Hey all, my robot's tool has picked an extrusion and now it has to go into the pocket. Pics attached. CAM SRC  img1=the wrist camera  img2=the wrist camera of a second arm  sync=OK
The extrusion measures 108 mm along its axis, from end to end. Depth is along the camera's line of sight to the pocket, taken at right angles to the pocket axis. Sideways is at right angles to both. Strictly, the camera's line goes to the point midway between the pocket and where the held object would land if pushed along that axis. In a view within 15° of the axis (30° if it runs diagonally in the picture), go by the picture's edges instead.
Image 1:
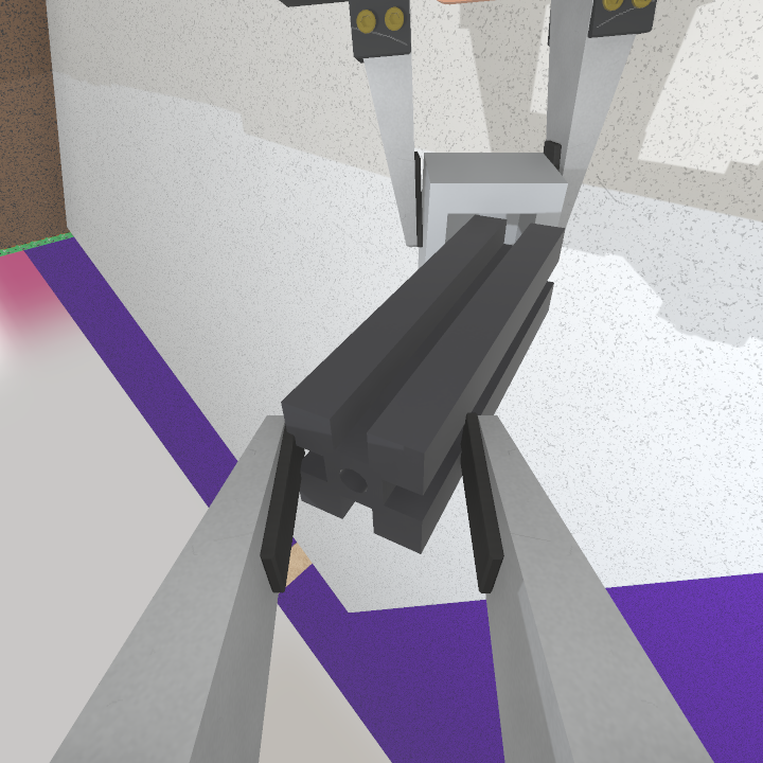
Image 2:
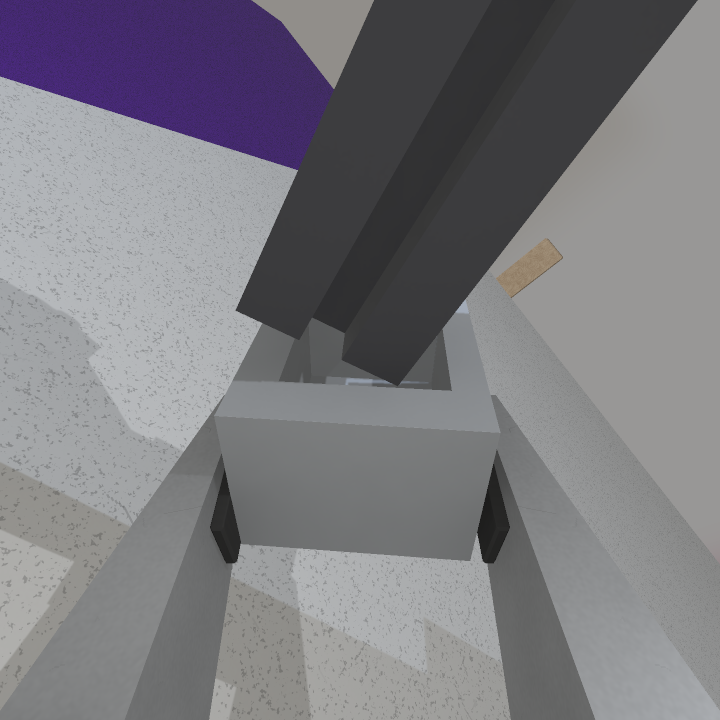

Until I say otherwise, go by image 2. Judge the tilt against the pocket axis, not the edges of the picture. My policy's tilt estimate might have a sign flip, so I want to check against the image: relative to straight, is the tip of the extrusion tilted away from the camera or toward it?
The tip is tilted away from the camera.
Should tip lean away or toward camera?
toward
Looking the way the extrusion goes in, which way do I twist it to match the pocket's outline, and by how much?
Clockwise, 2°
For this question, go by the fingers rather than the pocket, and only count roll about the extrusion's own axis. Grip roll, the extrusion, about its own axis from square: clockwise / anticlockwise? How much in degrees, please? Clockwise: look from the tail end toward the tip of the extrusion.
Anticlockwise, 2°
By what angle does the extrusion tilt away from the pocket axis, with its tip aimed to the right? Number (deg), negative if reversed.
-28
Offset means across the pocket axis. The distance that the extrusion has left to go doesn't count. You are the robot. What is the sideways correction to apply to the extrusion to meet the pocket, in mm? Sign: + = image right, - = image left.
+7.9 mm
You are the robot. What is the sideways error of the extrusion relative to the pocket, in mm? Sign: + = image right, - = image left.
-7.9 mm
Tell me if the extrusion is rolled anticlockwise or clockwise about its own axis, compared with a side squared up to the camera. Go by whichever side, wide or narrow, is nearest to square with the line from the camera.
Anticlockwise
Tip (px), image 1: (512, 263)
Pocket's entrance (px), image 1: (486, 254)
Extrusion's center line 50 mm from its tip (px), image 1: (460, 335)
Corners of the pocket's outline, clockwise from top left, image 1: (447, 213), (536, 213), (520, 291), (440, 291)
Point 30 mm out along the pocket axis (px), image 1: (501, 299)
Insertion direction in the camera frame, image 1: [0.00, -0.65, 0.76]
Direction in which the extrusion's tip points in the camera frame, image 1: [0.47, -0.56, 0.68]
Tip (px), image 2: (329, 306)
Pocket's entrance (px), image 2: (369, 341)
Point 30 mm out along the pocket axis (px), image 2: (373, 186)
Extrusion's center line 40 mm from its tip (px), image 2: (450, 98)
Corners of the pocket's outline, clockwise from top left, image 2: (307, 304), (439, 310), (451, 390), (278, 381)
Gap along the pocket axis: 7.8 mm
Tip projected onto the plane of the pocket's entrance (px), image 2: (330, 341)
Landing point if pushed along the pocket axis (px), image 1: (508, 253)
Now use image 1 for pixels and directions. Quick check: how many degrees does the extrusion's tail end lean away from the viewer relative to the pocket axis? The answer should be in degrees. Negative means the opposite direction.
-15
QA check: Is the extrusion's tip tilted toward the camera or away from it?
The tip is tilted 15° away from the camera.
